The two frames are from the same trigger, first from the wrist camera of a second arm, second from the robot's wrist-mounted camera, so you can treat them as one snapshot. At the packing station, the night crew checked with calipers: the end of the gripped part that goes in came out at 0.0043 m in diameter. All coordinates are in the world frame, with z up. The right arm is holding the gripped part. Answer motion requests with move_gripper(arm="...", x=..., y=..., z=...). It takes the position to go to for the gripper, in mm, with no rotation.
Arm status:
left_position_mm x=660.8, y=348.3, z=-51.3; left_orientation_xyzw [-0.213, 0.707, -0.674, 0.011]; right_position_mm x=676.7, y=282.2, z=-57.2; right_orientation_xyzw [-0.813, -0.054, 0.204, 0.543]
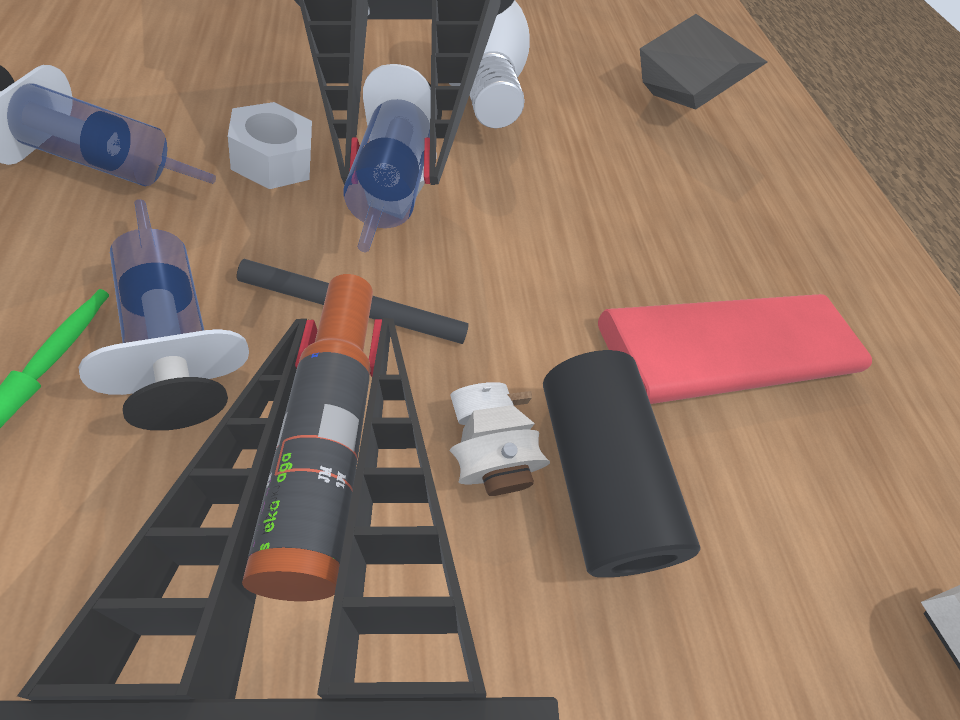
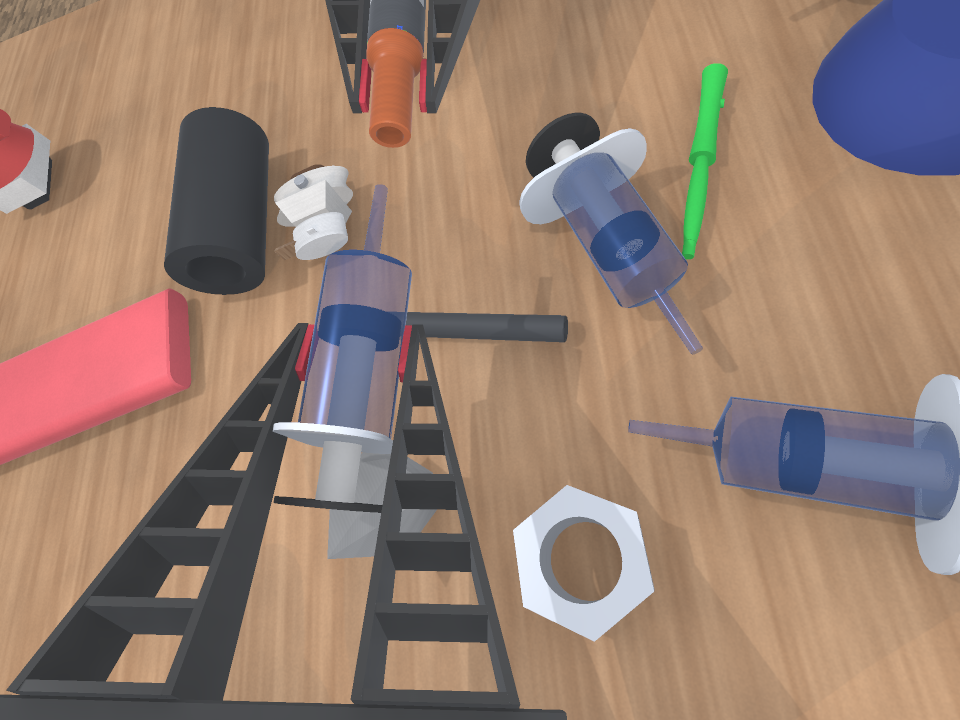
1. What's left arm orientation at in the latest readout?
[-0.213, 0.707, -0.674, 0.011]
